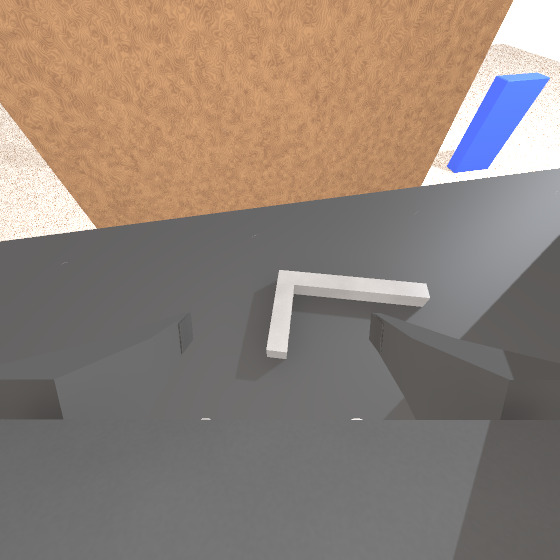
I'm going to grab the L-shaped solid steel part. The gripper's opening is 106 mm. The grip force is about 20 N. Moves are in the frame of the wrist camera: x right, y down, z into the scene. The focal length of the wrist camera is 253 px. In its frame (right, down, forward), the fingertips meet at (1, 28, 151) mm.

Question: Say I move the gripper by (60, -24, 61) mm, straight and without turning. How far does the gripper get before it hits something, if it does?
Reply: About 75 mm

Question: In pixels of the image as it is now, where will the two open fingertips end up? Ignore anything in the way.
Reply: (288, 284) and (415, 283)
